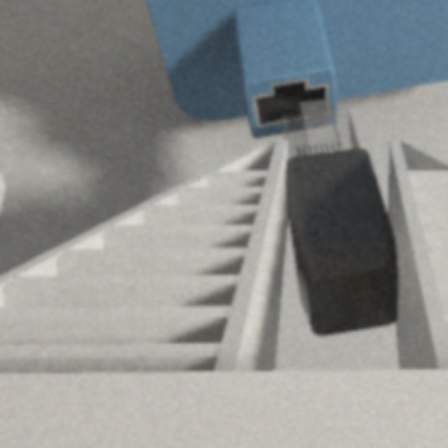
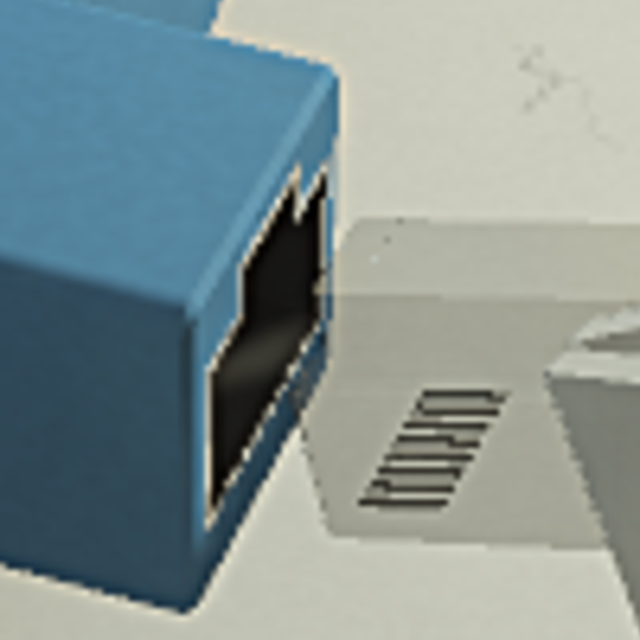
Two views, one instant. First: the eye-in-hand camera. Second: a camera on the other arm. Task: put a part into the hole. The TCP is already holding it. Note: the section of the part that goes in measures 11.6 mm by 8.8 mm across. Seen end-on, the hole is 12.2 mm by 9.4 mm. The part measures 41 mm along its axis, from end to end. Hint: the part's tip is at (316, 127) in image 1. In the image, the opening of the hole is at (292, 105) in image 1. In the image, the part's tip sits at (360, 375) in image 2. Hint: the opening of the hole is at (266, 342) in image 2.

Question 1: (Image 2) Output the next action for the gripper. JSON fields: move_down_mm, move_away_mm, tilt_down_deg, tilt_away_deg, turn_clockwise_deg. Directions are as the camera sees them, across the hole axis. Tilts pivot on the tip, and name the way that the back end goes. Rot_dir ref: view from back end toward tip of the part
{"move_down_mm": -0.4, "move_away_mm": -5.2, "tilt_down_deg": 11, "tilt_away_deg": 12, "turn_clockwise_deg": -3}
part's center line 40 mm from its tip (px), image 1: (353, 297)
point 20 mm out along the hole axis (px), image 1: (309, 201)
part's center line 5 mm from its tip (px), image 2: (482, 380)
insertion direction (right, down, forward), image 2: [-0.95, -0.25, 0.17]
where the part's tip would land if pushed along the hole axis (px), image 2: (297, 359)
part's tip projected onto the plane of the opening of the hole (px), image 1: (314, 116)
